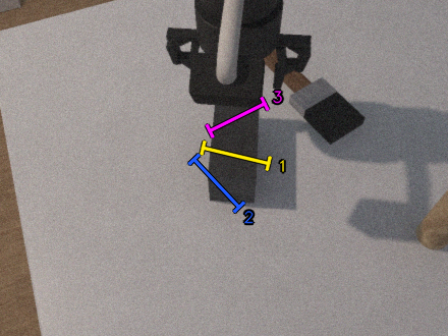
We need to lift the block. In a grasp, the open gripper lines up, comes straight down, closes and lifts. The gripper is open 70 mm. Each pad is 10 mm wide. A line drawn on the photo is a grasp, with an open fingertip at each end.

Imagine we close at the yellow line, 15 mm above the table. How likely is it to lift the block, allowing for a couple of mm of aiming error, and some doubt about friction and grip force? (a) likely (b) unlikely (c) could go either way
a
